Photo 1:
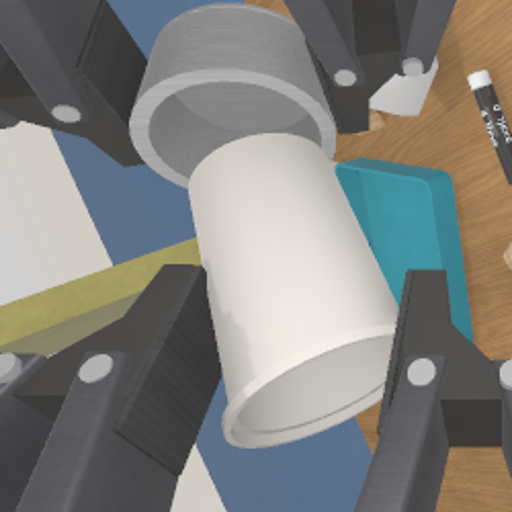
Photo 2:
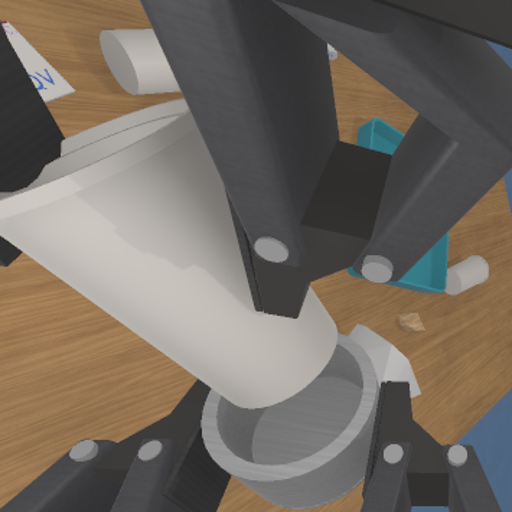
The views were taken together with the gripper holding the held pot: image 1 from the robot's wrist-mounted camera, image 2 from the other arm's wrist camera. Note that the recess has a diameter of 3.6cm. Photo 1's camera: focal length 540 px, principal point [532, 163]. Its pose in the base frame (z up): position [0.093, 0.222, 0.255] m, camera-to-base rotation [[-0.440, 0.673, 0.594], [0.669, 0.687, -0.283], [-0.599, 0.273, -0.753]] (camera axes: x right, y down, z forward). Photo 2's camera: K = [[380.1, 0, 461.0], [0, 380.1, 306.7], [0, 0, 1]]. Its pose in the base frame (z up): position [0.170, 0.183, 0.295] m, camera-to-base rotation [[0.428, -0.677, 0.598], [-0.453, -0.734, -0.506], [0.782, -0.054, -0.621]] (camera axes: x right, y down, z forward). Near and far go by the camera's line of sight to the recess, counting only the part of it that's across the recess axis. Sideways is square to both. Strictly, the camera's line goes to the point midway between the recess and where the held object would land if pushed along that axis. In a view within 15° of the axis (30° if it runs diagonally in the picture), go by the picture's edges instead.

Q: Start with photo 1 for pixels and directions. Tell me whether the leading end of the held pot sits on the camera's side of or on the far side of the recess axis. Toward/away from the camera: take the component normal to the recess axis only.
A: Far side
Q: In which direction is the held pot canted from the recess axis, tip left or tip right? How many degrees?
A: 16° left
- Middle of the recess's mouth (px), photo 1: [240, 141]
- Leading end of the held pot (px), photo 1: [263, 180]
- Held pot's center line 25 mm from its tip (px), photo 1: [291, 263]
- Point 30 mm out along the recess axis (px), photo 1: [226, 245]
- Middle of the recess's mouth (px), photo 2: [292, 394]
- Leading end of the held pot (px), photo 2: [281, 354]
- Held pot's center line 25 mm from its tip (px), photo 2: [215, 285]
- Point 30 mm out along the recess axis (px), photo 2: [246, 321]
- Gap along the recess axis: 6.5 mm
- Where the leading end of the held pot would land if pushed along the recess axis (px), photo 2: [289, 368]
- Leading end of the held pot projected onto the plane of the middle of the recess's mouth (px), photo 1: [265, 160]
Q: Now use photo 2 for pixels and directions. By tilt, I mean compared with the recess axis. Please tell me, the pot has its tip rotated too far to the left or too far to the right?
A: Too far to the right.
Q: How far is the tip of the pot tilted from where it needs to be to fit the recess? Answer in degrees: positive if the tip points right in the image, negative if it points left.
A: +9°
